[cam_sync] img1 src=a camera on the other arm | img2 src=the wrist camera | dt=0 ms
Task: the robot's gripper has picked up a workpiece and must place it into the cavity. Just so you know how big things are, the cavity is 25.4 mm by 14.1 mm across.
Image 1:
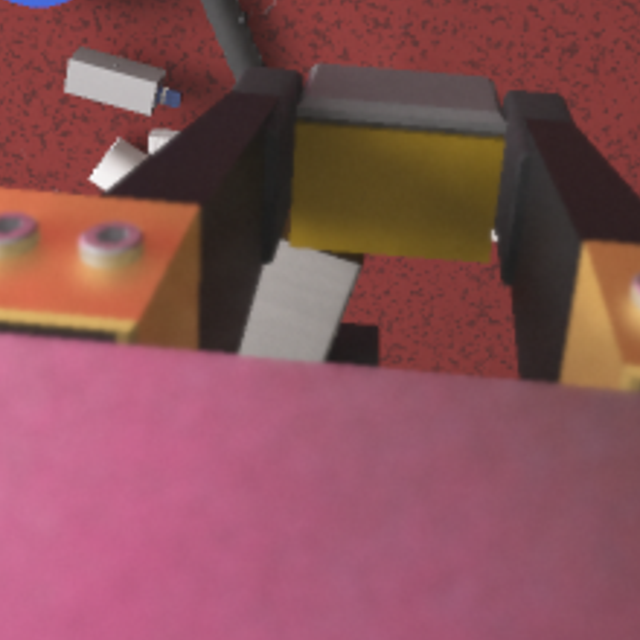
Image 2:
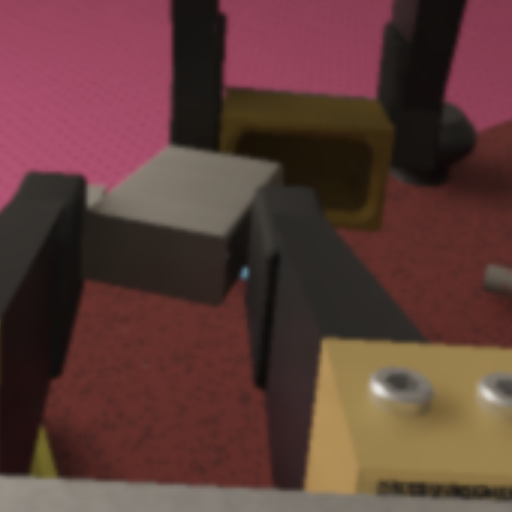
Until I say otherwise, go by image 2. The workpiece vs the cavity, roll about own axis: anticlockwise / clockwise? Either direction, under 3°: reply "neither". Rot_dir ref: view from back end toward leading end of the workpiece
neither
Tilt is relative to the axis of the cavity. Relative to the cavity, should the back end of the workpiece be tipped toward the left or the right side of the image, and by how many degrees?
Toward the right side, 15 degrees
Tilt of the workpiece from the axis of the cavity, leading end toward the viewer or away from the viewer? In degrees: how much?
Away, 3°
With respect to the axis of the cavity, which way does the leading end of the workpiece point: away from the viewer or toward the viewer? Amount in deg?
Away, 3°
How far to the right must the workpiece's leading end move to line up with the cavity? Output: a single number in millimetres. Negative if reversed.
14.8
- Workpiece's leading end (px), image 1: (303, 229)
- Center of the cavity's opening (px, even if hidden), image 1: (391, 225)
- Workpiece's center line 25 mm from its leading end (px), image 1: (259, 351)
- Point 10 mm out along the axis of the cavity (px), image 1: (386, 278)
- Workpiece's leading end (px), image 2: (221, 183)
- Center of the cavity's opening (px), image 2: (302, 175)
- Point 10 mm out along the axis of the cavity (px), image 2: (306, 194)
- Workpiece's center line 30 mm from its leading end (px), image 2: (165, 242)
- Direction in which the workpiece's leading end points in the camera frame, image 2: [0.29, -0.23, 0.93]
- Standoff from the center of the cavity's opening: 3.1 mm
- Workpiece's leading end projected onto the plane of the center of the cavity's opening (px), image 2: (222, 177)
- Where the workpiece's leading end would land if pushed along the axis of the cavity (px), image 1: (304, 213)
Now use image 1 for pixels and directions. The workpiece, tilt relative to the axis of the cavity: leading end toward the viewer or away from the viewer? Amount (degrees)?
0°
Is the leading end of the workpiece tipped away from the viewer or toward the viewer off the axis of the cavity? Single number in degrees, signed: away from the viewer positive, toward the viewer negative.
0
